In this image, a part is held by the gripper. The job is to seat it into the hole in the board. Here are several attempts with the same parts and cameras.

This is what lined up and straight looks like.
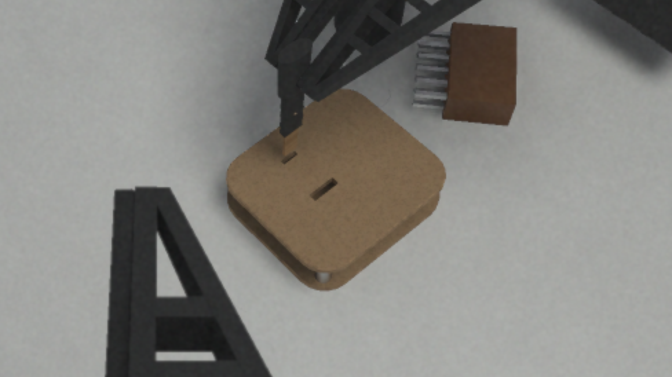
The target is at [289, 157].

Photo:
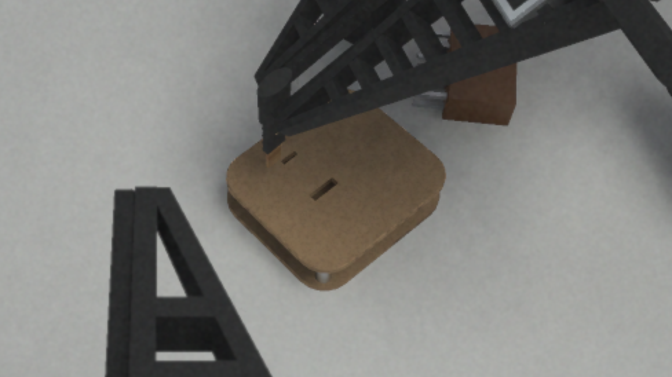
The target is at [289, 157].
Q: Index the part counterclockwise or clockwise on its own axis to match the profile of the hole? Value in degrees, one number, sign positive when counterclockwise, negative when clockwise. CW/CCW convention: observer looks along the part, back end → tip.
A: -1
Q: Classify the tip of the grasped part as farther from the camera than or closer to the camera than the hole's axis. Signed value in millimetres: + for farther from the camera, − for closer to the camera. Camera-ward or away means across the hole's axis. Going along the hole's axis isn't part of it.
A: -4.8
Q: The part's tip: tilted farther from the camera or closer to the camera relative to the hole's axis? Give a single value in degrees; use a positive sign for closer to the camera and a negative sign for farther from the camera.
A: -7
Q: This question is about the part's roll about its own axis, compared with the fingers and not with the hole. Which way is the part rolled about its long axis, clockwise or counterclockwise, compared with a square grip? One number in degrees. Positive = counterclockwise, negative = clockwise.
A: +24
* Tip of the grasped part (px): [273, 162]

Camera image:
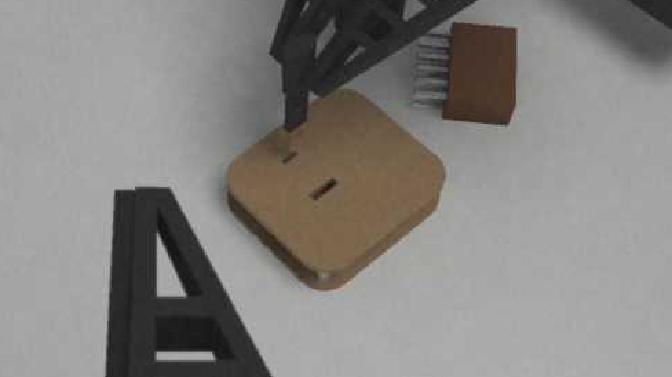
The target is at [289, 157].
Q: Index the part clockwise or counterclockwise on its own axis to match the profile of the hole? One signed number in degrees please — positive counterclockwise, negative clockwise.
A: +1
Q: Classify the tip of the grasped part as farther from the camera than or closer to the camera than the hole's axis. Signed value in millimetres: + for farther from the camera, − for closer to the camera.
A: -0.1
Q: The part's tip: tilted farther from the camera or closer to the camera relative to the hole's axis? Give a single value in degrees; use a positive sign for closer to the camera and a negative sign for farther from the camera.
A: 0
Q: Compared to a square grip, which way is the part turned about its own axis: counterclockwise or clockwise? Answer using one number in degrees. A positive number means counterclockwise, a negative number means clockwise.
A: 0
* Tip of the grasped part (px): [294, 146]
